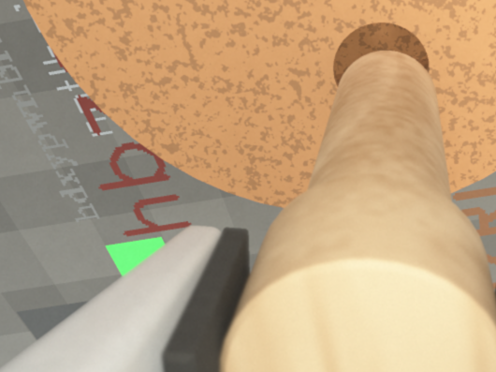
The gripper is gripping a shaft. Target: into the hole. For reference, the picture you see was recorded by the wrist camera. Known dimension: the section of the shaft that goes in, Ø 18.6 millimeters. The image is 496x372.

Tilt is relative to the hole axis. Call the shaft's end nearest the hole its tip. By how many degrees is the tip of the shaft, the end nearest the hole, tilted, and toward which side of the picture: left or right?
2.5° to the right

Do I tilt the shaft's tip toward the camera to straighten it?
Yes.

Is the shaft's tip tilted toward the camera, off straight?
No.
